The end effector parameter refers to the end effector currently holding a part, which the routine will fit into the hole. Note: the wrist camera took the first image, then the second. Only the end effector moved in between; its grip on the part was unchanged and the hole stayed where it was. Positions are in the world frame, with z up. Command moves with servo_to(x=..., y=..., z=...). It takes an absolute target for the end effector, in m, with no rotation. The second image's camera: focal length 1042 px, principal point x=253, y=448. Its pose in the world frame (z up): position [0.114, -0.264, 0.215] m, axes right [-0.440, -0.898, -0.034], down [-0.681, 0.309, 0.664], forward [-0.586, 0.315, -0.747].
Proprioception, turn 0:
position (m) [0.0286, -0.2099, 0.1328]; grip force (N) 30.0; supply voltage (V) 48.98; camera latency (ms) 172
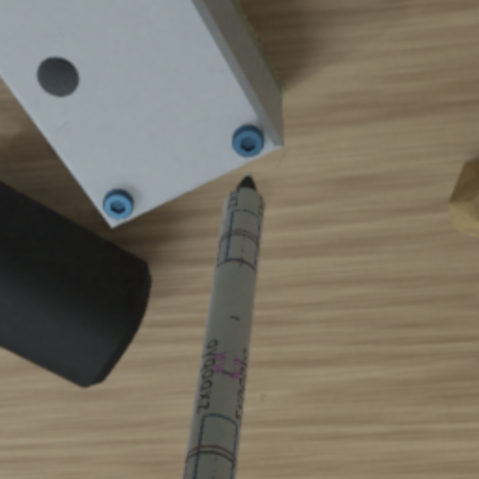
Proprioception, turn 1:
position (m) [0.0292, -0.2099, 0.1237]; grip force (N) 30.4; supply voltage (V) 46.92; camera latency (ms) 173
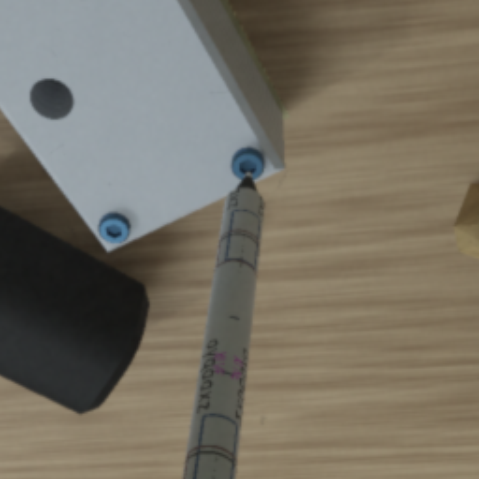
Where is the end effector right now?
[0.0292, -0.2099, 0.1237]

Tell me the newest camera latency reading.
173 ms

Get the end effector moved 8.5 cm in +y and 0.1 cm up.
servo_to(x=0.0292, y=-0.1249, z=0.1247)
